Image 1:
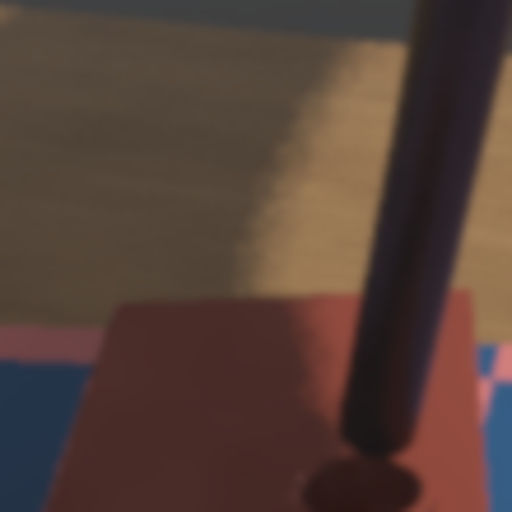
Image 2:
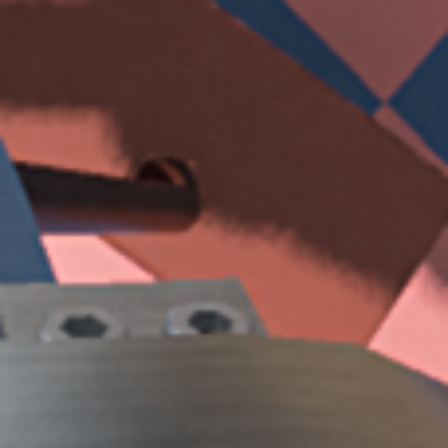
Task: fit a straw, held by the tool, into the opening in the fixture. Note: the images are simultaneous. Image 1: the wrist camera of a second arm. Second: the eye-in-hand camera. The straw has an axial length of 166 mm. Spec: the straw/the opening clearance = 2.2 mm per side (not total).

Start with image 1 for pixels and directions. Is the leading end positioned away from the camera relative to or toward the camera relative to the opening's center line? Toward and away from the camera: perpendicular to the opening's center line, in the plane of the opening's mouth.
away

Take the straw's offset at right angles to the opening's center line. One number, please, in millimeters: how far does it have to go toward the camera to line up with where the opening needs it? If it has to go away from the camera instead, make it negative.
+3.4 mm
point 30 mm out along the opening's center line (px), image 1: (345, 252)

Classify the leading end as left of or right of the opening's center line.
right

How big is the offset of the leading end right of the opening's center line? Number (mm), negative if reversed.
+2.1
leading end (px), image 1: (376, 426)

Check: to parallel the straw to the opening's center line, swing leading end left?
no
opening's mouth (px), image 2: (164, 191)
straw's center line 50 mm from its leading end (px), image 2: (105, 204)
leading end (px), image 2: (177, 209)

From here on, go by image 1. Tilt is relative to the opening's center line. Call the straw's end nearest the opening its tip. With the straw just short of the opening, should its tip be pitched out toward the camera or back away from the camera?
Out toward the camera

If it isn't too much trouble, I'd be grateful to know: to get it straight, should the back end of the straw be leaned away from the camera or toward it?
Away
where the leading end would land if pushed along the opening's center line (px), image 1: (379, 472)
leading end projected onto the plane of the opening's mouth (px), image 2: (172, 209)
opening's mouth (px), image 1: (362, 490)
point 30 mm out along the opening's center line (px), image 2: (187, 189)
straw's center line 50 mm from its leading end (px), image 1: (449, 84)

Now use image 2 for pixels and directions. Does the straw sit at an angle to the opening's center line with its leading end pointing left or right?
right

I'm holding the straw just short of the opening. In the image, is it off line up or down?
down

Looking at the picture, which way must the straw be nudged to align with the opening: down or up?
Up
